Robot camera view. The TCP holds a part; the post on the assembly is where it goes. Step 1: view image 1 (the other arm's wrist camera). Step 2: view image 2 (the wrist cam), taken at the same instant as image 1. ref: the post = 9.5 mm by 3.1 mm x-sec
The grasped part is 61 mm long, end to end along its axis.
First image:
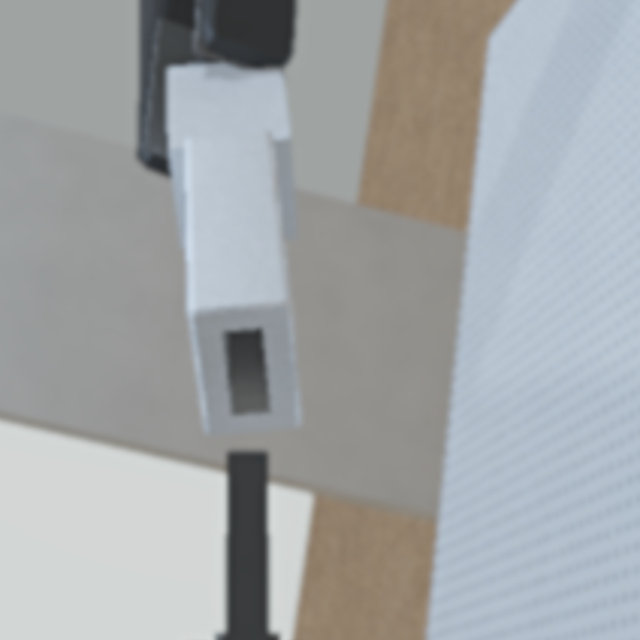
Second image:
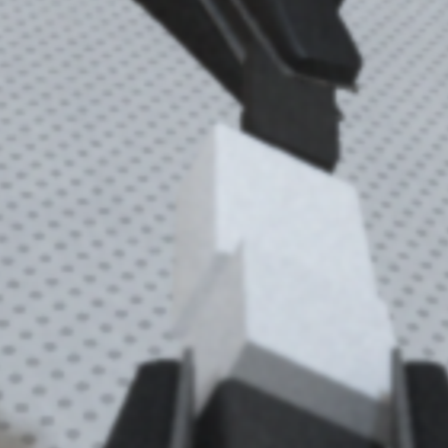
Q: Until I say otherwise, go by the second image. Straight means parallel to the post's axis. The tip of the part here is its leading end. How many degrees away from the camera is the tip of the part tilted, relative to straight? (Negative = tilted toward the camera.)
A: 2°
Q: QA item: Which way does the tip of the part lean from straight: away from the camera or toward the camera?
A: The tip leans 2° away from the camera.
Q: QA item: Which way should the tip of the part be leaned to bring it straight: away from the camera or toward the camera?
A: The tip should be leaned 2° toward the camera.
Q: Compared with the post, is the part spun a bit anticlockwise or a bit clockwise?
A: clockwise
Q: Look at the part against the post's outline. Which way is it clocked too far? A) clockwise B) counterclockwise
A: A
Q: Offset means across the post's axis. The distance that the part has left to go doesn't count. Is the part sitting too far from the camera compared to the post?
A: No
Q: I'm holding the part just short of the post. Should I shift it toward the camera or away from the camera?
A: I should shift it away from the camera.
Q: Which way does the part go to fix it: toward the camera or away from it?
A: Away from the camera, 1.0 mm.
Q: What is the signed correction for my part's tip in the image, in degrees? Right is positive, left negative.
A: 3°
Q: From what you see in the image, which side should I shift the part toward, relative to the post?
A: The right
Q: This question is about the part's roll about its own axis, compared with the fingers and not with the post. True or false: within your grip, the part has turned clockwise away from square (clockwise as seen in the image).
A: True
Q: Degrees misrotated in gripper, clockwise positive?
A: +28°
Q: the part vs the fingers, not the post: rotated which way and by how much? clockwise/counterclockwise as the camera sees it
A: clockwise, 28°
